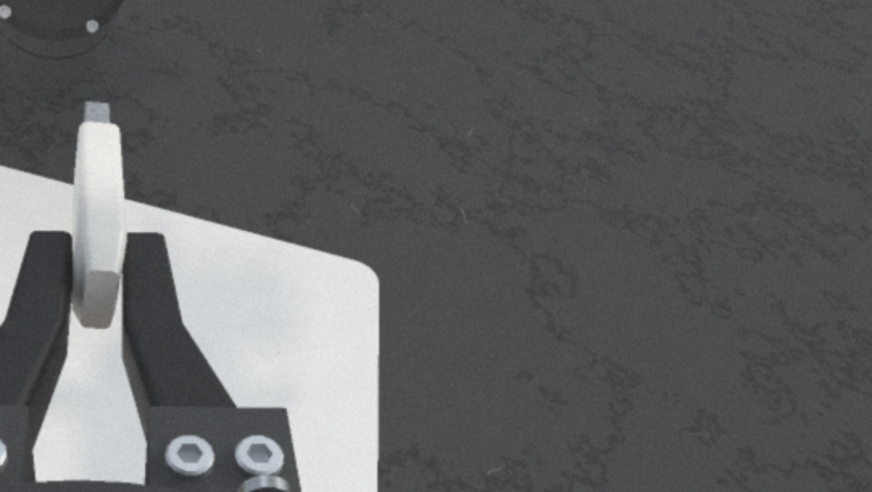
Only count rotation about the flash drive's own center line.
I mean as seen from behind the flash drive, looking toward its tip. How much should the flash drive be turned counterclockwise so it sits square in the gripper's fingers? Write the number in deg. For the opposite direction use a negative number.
6
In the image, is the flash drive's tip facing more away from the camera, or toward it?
away
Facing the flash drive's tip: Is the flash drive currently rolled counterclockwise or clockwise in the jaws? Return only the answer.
counterclockwise
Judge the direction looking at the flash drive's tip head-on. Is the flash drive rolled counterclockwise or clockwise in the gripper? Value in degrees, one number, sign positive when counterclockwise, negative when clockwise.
6
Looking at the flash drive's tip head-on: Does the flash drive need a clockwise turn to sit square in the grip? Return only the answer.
yes
